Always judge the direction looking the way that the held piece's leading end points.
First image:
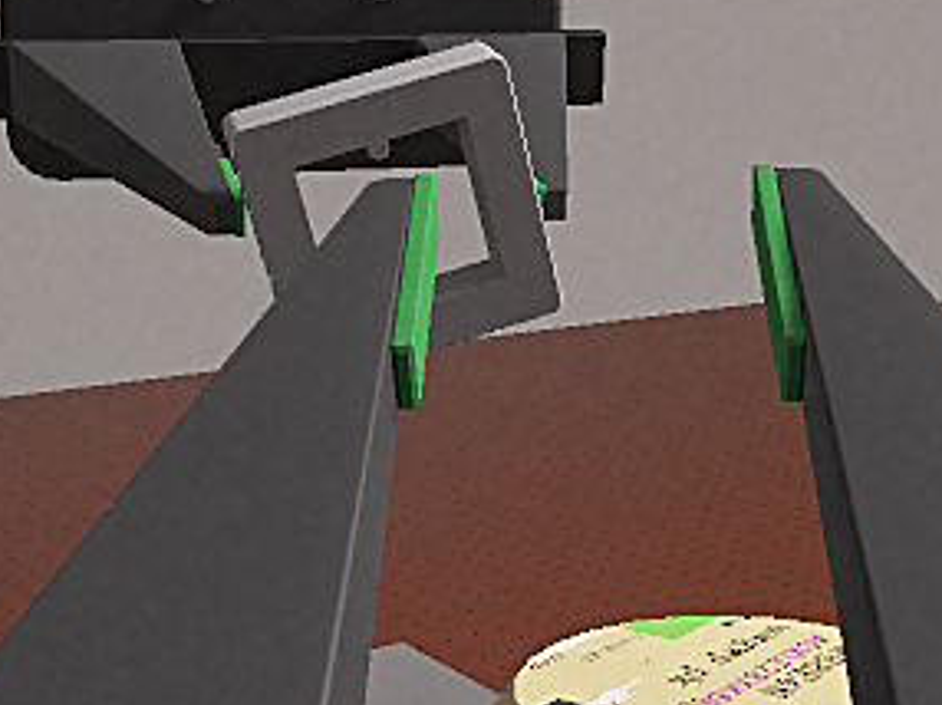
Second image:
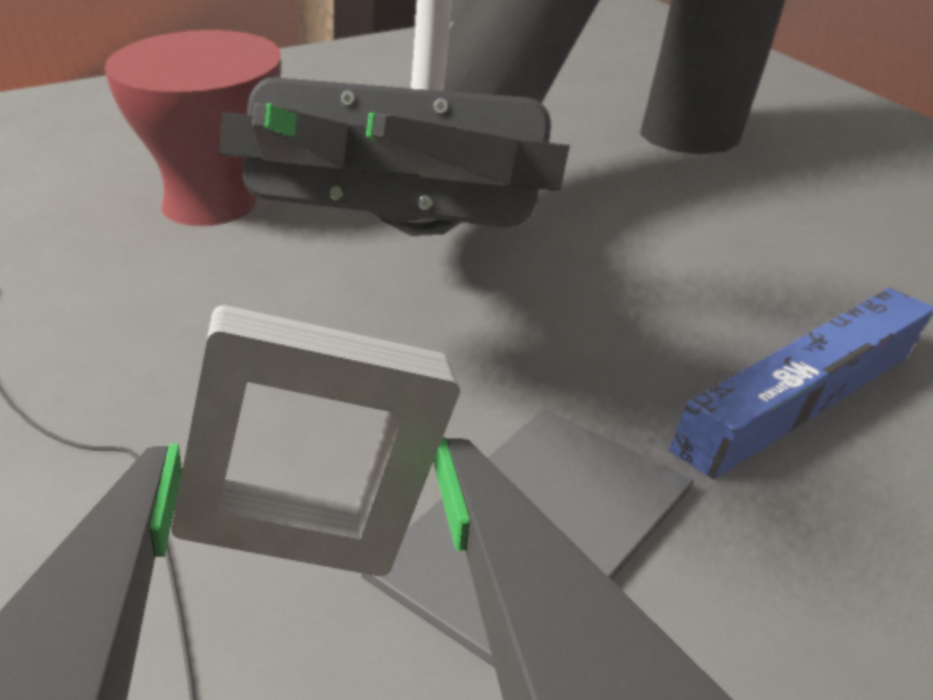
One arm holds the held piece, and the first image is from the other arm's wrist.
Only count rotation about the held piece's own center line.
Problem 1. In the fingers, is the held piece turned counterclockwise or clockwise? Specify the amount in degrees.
Clockwise, 15°
